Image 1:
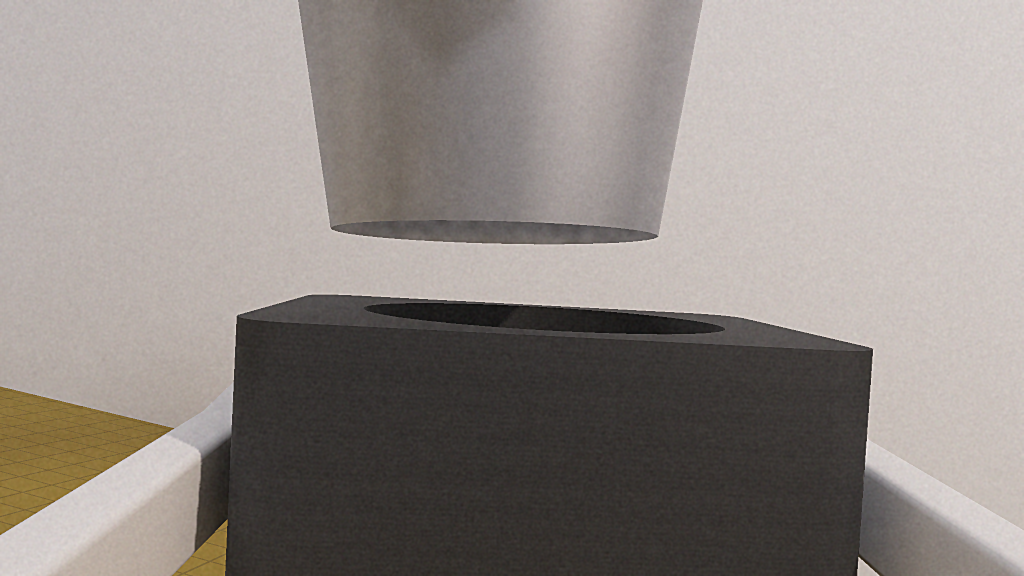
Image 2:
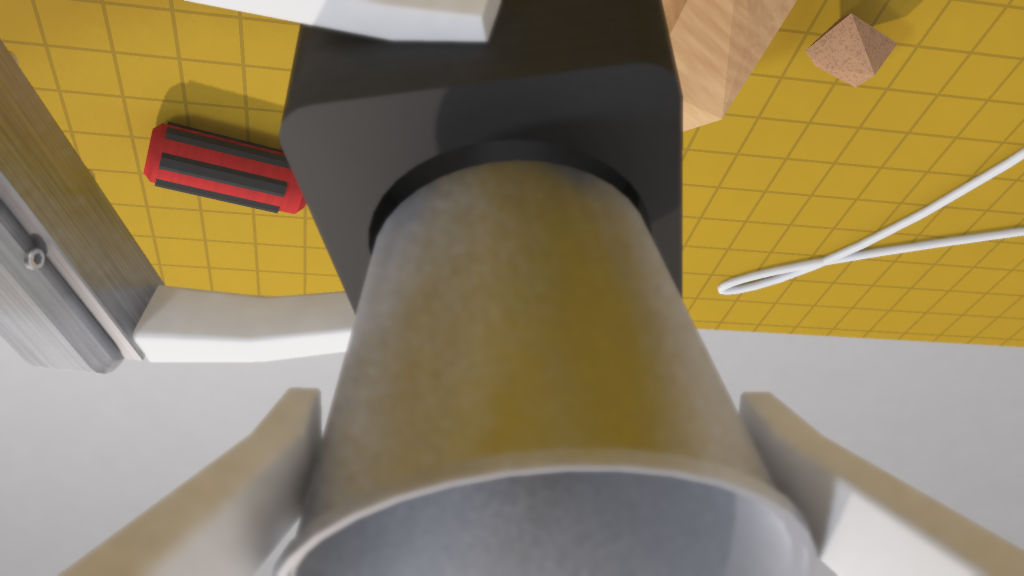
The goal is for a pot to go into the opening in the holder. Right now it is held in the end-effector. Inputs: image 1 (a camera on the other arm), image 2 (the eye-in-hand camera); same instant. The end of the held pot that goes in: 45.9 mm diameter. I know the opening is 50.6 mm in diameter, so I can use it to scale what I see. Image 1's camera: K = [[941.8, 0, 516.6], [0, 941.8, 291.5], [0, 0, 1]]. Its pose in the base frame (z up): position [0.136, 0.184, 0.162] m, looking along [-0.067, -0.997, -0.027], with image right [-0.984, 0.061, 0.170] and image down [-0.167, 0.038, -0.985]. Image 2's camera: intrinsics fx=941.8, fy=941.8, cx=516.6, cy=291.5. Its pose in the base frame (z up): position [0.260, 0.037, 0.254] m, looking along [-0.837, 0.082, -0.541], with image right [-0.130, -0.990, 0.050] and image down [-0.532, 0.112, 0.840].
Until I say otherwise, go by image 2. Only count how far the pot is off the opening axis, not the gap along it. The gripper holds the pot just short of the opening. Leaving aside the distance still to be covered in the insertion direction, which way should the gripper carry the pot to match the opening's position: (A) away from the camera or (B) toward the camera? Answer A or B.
A
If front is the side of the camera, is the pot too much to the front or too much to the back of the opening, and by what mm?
Too much to the front, 7.5 mm.
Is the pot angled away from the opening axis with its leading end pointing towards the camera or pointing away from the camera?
Away
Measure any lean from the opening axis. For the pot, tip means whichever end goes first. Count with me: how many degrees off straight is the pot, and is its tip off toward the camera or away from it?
2 degrees, away from the camera.
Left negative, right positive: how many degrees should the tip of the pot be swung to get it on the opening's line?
3°
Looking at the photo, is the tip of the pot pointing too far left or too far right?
It's pointing too far left.
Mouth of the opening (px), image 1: (543, 316)
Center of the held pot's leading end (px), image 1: (494, 234)
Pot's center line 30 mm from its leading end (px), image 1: (499, 23)
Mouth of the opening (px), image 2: (510, 246)
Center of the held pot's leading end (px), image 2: (512, 266)
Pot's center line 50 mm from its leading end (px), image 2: (539, 546)
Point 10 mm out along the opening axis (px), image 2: (511, 289)
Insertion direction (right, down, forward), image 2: [-0.03, -0.77, 0.63]
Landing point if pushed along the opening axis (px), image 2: (510, 217)
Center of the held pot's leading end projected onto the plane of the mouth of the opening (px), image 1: (490, 313)
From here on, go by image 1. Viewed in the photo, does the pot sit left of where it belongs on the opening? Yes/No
Yes
